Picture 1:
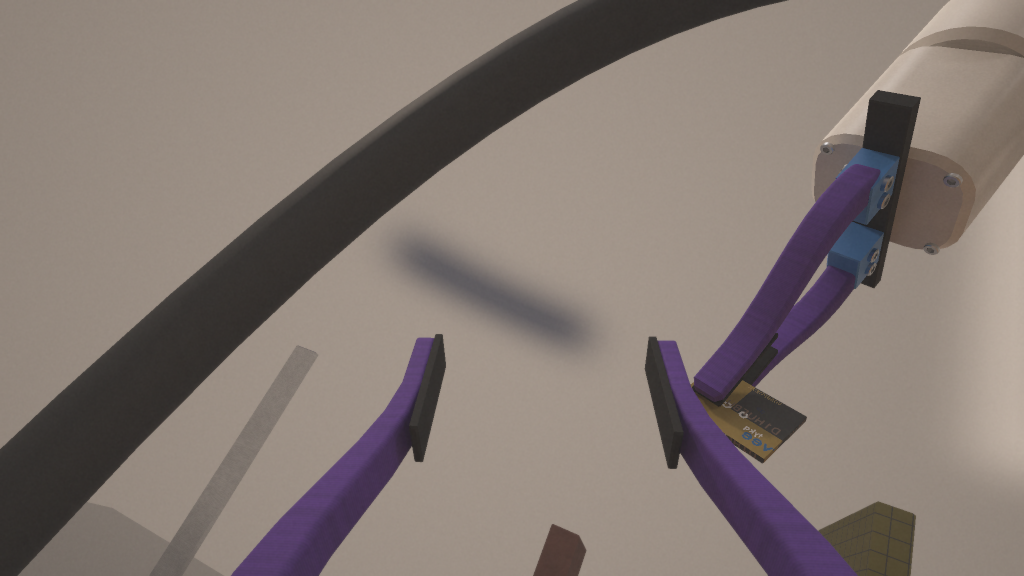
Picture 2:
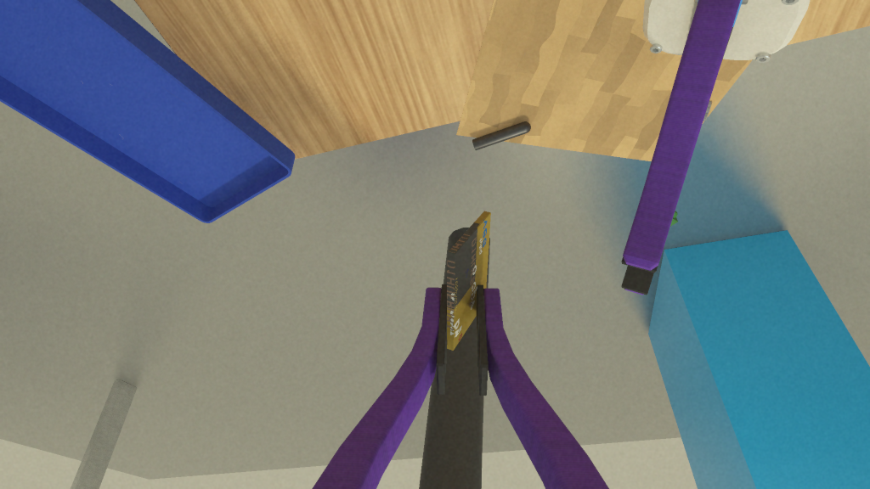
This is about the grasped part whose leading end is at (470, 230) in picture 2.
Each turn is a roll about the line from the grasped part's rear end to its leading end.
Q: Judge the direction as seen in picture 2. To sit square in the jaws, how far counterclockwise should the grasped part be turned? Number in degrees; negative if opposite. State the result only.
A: +24
